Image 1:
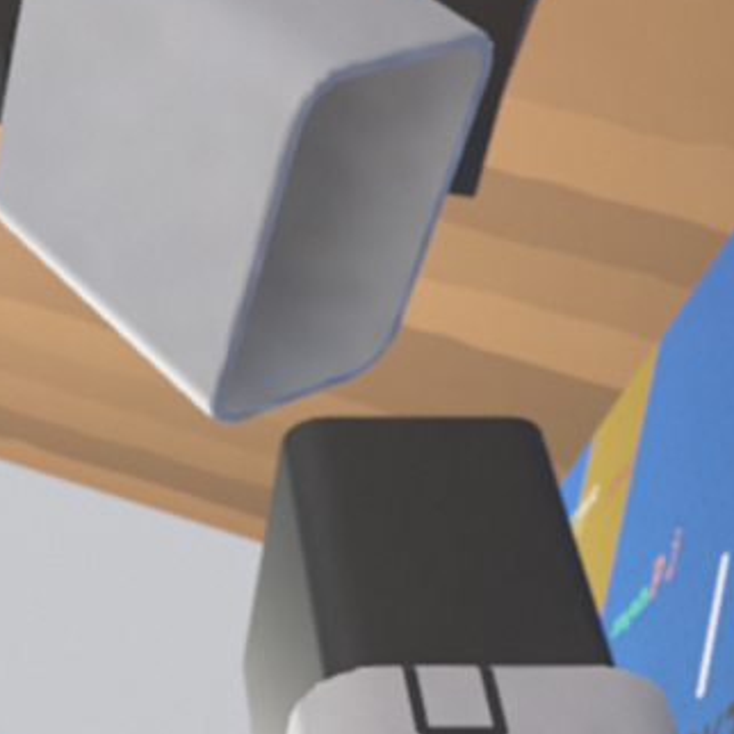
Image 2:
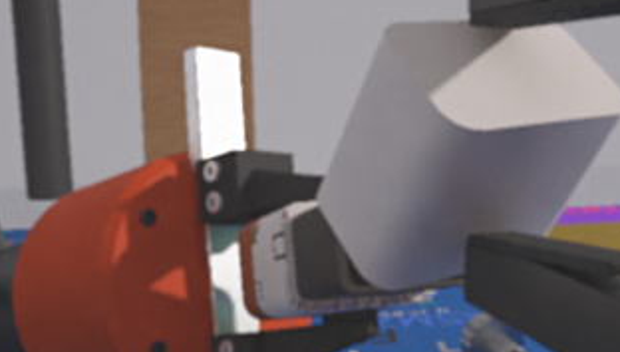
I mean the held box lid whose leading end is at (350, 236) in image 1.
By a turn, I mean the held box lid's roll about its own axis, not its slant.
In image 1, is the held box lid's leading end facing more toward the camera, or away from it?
Toward
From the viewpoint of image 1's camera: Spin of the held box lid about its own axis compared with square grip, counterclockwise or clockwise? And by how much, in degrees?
Clockwise, 9.0°
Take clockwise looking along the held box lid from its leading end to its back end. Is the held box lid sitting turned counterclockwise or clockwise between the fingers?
Clockwise
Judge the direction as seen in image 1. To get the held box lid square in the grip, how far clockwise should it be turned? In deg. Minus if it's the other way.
-9.0
